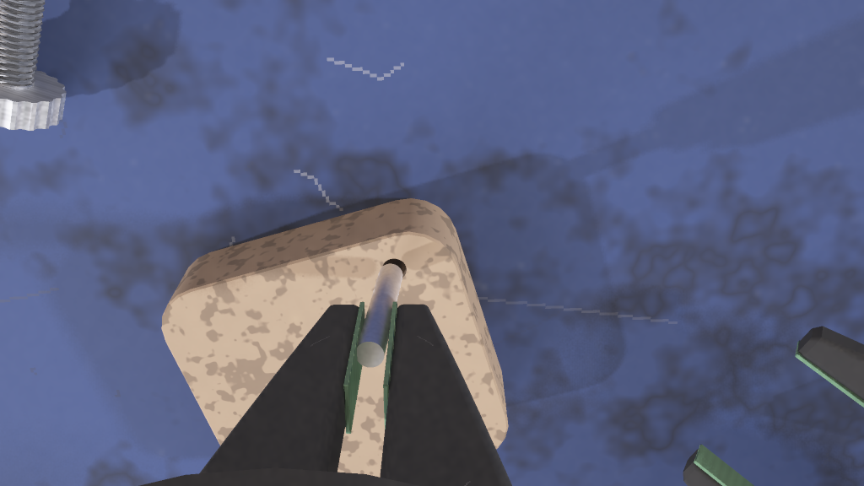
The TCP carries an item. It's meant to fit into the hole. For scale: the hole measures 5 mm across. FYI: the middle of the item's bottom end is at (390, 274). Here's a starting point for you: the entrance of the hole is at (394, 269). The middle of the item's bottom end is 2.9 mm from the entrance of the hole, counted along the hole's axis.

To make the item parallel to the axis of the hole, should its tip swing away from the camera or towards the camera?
Towards
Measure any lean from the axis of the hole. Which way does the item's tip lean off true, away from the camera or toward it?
Away
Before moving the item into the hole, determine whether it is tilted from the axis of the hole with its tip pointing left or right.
Right
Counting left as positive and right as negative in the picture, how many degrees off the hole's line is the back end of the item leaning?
3.6°
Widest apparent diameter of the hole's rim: 25 px
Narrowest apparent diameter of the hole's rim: 22 px
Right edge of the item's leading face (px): (402, 276)
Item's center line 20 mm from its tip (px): (379, 319)
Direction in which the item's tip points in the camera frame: [0.06, -0.36, 0.93]
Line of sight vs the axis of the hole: 28.2 deg
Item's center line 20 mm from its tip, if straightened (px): (385, 328)
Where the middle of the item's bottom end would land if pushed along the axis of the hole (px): (391, 268)
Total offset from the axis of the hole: 1 mm
